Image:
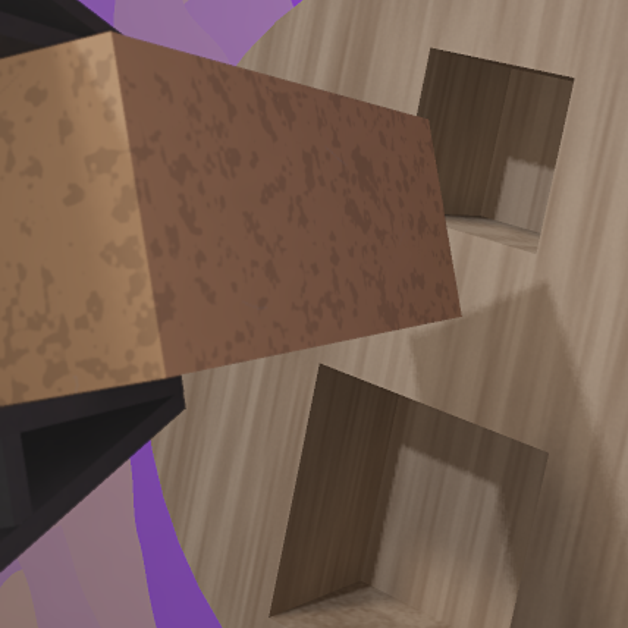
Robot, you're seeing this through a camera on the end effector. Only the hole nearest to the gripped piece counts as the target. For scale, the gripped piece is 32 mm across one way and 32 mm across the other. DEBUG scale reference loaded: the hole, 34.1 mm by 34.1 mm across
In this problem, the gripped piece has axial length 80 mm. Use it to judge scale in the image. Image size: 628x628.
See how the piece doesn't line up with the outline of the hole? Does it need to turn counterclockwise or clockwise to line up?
clockwise
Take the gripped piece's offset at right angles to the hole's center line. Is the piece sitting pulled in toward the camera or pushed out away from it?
Pulled in toward the camera, 3.5 mm.
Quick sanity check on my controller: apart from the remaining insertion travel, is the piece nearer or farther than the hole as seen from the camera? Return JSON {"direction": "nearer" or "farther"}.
{"direction": "nearer"}
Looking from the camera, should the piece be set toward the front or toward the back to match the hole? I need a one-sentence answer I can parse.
It should be set toward the back.
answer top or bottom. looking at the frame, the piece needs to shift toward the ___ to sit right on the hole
top
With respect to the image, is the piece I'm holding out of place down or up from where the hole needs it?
down
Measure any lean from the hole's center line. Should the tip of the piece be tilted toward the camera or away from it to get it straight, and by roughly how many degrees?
Toward the camera, 14.8°
